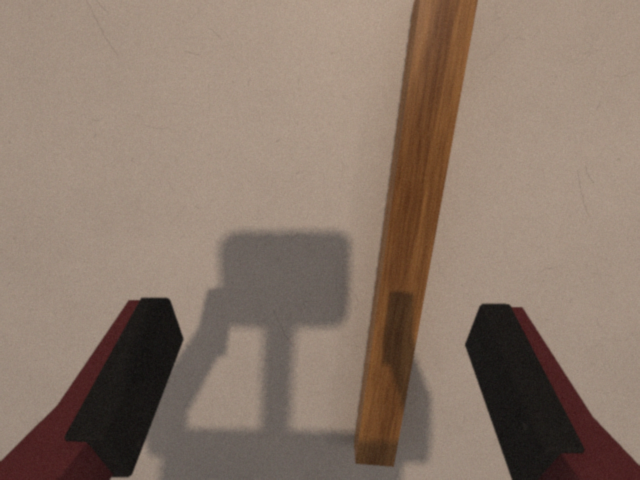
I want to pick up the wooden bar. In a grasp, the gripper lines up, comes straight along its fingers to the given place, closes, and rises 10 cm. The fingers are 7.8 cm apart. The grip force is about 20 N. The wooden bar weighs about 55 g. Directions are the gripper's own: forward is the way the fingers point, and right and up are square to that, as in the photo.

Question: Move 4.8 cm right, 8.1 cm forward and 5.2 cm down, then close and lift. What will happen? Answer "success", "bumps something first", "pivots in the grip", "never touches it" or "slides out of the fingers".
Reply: success
